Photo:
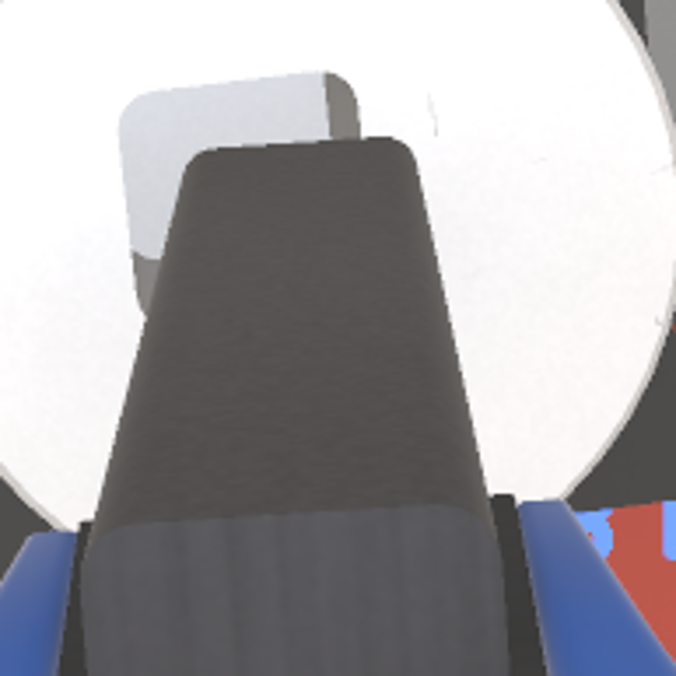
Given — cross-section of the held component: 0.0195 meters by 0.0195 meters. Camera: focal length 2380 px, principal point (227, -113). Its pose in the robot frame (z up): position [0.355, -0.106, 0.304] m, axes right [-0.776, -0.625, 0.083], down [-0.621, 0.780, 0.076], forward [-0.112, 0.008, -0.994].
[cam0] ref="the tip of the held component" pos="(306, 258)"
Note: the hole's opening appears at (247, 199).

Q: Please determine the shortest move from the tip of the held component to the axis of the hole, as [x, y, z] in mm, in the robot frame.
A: [5.9, -0.3, 0.0]

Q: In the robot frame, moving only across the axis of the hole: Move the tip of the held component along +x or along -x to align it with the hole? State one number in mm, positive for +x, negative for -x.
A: 5.9

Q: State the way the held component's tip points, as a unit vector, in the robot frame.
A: [-0.08, -0.08, -0.99]

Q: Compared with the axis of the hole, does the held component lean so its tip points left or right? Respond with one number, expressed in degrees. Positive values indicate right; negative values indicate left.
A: 6.8

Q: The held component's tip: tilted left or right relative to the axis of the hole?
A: Right

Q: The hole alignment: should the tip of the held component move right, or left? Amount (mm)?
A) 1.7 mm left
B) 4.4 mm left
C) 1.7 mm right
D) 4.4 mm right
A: B

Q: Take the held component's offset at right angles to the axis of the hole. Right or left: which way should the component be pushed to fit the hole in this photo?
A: It should be pushed to the left.

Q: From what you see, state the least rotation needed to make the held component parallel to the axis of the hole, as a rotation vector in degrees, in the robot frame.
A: [5, -5, 0]

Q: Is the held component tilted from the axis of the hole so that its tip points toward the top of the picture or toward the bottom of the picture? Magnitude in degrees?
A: 0.7 degrees up

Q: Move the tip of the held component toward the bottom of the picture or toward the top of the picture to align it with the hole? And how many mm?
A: 3.9 mm up

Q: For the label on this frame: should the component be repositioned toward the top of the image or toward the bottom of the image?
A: Top
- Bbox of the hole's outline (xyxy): [113, 66, 379, 333]
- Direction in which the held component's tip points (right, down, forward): [0.04, -0.09, 1.00]

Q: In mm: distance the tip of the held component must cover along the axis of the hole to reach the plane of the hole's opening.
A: Hard to tell when looking along the axis: roughly 0 to 21 mm. A look from the side would settle it.
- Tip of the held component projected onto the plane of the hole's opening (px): (299, 244)
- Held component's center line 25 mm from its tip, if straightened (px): (346, 337)
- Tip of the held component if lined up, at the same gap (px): (252, 212)
